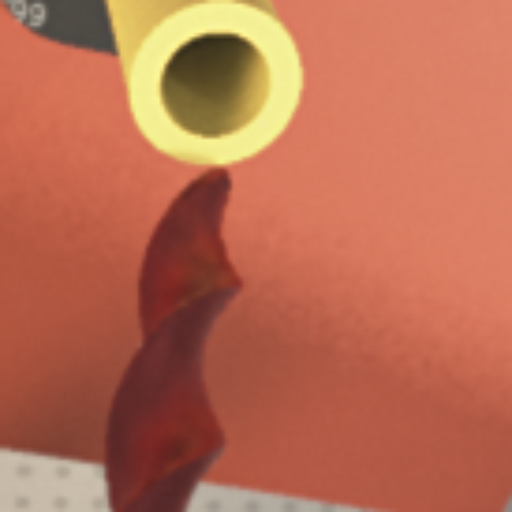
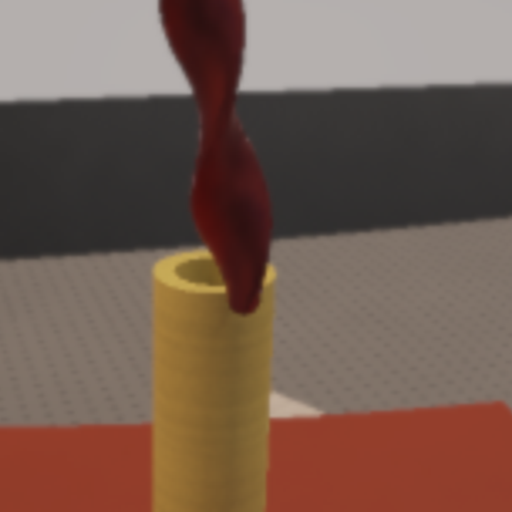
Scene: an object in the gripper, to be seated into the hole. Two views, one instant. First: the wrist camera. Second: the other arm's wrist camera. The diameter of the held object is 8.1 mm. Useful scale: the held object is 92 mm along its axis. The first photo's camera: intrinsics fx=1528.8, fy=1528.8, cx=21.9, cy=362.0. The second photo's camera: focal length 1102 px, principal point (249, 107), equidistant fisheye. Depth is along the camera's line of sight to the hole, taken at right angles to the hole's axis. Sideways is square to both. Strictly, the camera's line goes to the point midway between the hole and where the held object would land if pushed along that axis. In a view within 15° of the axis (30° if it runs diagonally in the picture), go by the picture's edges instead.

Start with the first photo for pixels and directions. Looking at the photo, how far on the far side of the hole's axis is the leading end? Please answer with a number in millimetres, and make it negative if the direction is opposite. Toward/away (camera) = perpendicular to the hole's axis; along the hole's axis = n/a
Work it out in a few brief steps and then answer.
The first photo: leading end at (203, 206), hole at (215, 85)
The second photo: leading end at (244, 296), hole at (214, 271)
Let g be the gap along the axis, d the offset away from the first photo's camera, and s the offset to the right in the first photo
s ≈ -4.0 mm
In the first photo it looks 9.0 mm out along the axis: 0.38 g + 0.93 d + 0.04 s = 9.0
In the second photo it looks -2.6 mm out along the axis: 0.94 g - 0.27 d + 0.23 s = -2.6
Solving: g = 0.9 mm, d = 9.5 mm
So: 9.5

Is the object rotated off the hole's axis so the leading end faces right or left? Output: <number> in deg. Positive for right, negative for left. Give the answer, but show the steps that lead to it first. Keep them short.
Leading end at (203, 206)
30 mm back along its center line: (169, 415)
If it were straight, that would be at (259, 397)
The difference has a component of 91.6 px left
At about 14.96 px/mm, that's 91.6 / 14.96 = 6.1 mm
Its rear end leans asin(6.1 / 30) = 12° that way, so its leading end points right
So: 12

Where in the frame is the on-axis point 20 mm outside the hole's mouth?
(253, 188)

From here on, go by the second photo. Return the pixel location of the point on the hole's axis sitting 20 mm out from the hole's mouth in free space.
(218, 97)

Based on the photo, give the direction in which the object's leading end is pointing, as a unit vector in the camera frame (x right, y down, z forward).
[0.13, 0.94, 0.33]

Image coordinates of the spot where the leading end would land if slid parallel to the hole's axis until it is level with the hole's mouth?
(244, 304)

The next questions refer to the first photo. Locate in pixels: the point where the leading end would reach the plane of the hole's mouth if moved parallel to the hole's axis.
(202, 202)
